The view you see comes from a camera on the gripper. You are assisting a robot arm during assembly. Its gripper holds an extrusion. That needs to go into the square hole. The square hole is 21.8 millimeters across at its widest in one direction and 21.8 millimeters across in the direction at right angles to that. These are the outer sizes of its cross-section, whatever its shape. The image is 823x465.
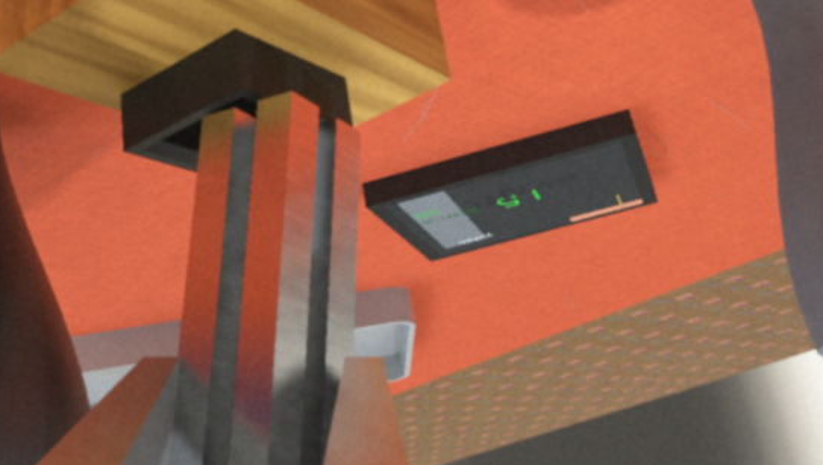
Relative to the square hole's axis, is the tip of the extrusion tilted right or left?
right
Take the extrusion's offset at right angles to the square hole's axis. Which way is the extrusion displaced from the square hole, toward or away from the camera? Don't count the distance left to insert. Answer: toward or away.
toward
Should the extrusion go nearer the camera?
No
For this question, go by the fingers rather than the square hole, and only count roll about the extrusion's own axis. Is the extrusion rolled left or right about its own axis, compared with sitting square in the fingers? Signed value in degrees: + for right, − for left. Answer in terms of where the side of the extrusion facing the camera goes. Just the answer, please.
-31
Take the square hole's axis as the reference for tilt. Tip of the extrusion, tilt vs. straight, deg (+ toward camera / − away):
2°
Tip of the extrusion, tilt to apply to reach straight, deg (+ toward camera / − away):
-2°
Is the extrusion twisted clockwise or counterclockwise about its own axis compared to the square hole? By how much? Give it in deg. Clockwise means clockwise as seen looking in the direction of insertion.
clockwise, 4°
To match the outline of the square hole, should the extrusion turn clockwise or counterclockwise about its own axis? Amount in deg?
counterclockwise, 4°
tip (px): (283, 124)
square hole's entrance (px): (241, 141)
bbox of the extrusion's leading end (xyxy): [202, 91, 361, 154]
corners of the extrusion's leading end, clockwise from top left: (202, 117), (292, 91), (361, 132), (275, 154)
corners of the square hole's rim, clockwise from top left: (157, 148), (241, 104), (322, 134), (241, 173)
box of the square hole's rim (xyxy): [157, 104, 322, 173]
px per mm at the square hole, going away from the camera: 2.2
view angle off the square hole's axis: 65°
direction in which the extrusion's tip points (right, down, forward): [0.00, -0.91, 0.42]
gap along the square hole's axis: 3 mm
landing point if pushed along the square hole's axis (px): (281, 108)
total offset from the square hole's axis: 14 mm
